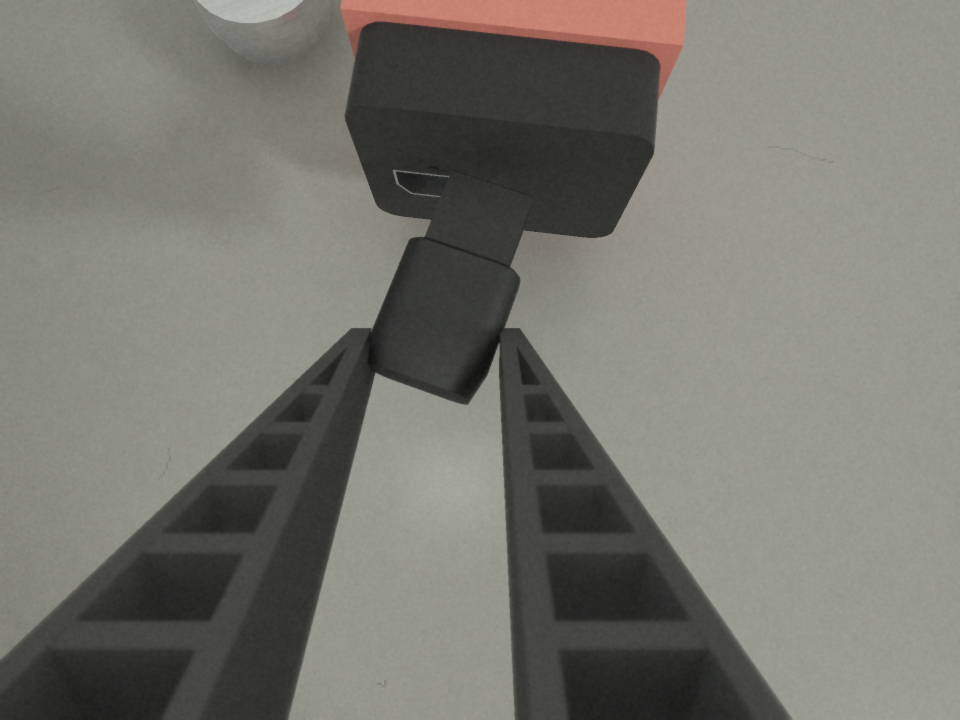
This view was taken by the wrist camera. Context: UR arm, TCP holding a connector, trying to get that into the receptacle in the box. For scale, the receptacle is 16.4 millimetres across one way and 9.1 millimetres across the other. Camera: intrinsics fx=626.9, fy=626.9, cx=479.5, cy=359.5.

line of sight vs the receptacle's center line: 64°
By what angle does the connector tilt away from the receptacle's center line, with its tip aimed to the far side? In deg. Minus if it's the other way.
0
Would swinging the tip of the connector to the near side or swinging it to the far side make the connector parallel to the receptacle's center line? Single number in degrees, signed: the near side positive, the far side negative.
0
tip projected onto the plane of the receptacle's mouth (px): (496, 158)
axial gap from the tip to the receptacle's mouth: 7.3 mm
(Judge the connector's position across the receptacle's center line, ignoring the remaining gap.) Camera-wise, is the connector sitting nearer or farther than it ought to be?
nearer
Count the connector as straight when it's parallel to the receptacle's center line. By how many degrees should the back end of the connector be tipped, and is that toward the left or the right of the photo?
13°, toward the right.
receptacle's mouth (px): (436, 185)
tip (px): (492, 193)
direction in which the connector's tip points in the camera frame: [0.34, -0.92, 0.21]
